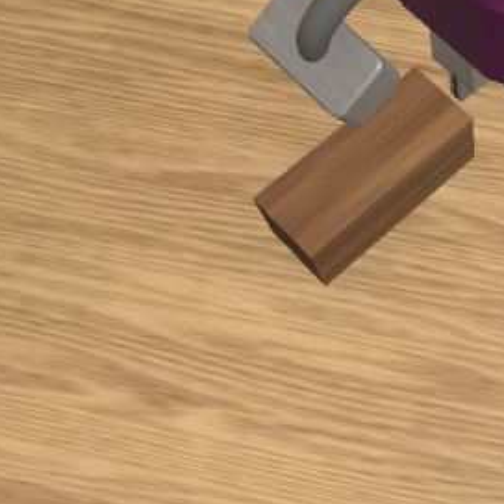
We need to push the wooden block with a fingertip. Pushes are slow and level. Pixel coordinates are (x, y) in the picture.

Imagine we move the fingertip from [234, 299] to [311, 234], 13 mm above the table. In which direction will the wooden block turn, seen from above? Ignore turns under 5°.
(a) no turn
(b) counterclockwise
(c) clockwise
a
